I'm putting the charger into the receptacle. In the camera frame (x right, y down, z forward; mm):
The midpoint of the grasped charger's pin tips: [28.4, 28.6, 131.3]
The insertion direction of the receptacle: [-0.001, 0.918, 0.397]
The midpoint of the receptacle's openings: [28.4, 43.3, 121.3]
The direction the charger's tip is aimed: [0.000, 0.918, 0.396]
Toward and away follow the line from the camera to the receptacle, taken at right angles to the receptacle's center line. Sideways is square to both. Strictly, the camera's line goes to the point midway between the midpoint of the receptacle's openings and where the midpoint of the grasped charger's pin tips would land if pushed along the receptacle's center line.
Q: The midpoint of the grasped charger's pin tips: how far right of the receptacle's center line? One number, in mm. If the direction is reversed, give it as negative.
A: -4.1
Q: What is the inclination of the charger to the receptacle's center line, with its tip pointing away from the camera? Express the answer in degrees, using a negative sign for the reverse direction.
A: 0
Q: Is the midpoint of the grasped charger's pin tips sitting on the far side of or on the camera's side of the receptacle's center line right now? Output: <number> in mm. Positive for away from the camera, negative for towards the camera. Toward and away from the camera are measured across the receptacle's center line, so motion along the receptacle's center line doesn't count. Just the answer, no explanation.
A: 14.4
